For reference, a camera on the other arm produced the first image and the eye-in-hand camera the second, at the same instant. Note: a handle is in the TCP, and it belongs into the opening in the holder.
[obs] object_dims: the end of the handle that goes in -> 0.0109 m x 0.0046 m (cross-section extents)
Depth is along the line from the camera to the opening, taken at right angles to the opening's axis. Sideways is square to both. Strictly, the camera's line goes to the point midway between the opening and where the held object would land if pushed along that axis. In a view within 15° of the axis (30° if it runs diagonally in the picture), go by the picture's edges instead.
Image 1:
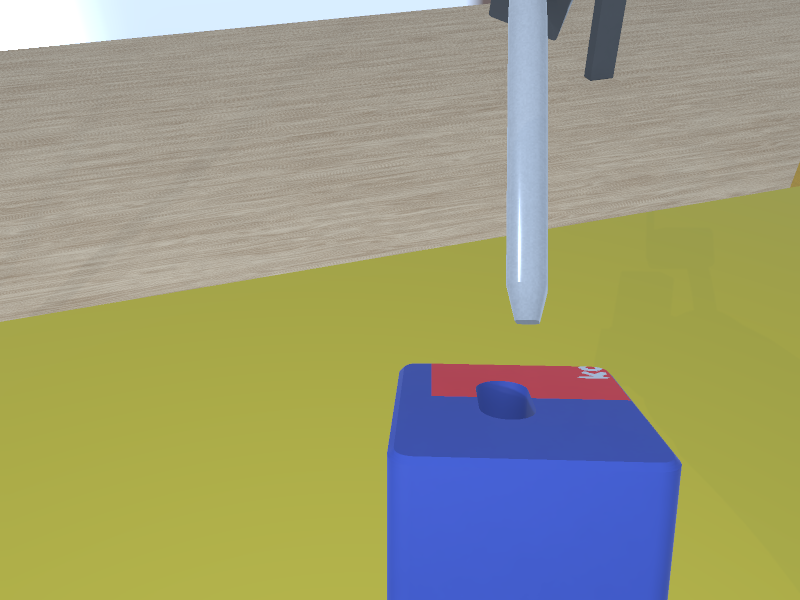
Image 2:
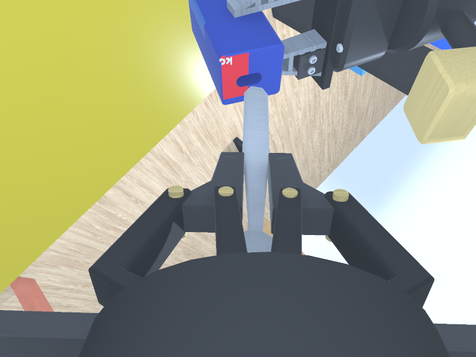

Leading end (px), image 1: (527, 322)
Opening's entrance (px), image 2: (249, 79)
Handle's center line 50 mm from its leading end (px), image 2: (255, 179)
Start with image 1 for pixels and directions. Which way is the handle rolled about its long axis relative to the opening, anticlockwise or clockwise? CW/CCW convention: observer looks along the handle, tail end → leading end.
Clockwise
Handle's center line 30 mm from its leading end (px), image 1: (528, 77)
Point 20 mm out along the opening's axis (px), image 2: (263, 108)
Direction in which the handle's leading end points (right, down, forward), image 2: [0.03, -0.82, 0.58]
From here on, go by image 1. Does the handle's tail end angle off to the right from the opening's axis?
No
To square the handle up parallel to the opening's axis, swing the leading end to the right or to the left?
Left
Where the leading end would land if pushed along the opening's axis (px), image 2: (249, 75)
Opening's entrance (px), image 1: (504, 398)
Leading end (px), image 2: (256, 89)
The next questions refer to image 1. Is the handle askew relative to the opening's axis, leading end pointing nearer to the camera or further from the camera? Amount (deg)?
Nearer, 19°
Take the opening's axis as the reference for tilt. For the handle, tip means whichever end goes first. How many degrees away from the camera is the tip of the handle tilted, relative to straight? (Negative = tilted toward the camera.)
-19°
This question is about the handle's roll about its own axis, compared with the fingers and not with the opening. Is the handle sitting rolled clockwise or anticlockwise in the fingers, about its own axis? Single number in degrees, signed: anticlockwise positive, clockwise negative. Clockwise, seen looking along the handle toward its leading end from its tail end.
-11
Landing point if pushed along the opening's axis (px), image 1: (523, 399)
